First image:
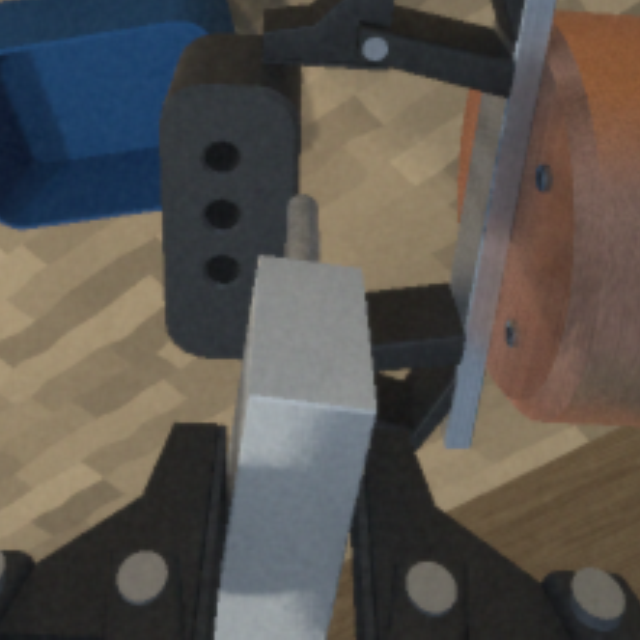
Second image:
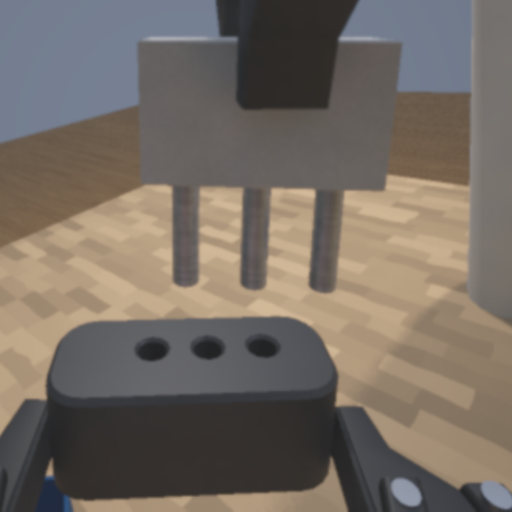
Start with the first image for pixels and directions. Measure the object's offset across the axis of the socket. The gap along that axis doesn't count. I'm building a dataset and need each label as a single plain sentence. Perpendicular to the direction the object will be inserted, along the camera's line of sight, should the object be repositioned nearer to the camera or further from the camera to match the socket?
It should be repositioned further from the camera.
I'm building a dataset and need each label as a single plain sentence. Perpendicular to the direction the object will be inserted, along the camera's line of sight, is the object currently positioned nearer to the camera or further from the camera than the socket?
It is positioned nearer to the camera.
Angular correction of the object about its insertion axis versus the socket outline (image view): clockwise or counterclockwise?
counterclockwise
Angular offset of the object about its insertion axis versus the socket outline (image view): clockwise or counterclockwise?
clockwise
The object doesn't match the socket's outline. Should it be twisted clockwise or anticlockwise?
anticlockwise
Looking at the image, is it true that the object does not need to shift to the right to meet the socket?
Yes
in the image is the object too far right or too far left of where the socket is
too far right
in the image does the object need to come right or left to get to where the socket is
left
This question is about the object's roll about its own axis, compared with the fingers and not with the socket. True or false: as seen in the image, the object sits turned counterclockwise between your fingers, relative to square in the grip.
False
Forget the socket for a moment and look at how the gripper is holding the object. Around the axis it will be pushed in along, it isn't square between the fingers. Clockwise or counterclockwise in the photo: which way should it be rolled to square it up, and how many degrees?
counterclockwise, 7 degrees
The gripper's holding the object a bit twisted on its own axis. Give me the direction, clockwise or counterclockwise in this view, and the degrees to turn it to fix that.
Counterclockwise, 7°
